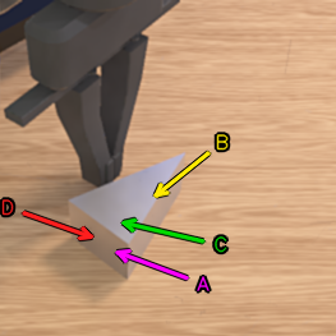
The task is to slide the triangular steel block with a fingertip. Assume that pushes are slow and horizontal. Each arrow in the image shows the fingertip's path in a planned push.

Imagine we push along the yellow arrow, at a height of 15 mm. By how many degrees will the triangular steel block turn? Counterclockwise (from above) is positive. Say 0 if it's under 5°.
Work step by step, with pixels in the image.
The push goes from (208, 153) to (156, 195).
In the image, it goes mostly left.
The center of mass is at (128, 216).
The push's line passes through the center of mass.
Pushing left, through the center of mass, slides it with almost no turn.
Answer: 0
